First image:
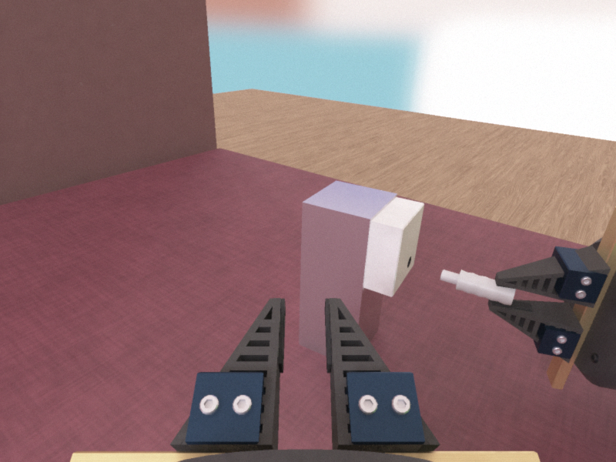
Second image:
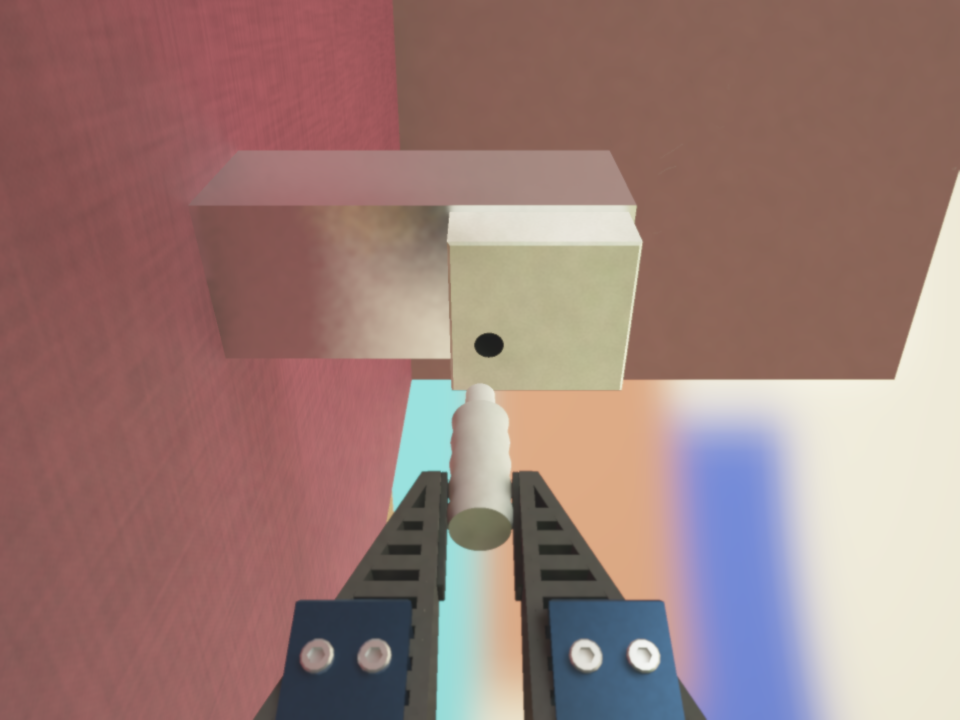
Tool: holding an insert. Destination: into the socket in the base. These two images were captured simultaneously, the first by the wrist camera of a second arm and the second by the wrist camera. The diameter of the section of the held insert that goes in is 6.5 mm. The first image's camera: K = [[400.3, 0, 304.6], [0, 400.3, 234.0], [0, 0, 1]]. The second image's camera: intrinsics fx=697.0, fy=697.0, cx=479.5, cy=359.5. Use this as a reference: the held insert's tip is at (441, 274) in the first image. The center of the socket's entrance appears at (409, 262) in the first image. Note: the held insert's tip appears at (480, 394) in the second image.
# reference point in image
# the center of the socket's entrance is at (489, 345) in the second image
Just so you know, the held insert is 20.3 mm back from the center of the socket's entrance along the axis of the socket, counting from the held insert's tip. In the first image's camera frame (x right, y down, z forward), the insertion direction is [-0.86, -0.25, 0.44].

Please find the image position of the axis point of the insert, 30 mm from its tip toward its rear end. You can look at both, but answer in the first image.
(495, 290)

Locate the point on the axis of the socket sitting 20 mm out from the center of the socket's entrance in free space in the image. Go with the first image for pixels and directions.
(441, 271)

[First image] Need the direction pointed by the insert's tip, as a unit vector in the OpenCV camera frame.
[-0.86, -0.25, 0.44]

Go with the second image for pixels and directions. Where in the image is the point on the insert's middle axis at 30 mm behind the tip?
(480, 490)

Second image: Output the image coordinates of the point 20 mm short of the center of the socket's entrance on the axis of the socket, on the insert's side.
(490, 393)

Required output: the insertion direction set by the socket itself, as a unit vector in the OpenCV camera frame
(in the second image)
[0.00, -0.56, 0.83]

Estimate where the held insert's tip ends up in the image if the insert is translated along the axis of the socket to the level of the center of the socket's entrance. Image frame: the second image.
(480, 345)

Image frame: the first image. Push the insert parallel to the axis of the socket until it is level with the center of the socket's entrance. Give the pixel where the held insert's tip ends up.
(408, 265)

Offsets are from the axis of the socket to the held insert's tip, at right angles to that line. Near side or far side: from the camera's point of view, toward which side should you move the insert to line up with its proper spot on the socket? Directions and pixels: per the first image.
Near side

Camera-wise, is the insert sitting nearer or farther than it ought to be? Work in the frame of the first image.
farther

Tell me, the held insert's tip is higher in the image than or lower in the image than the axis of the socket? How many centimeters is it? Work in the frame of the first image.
lower, 0.19 cm
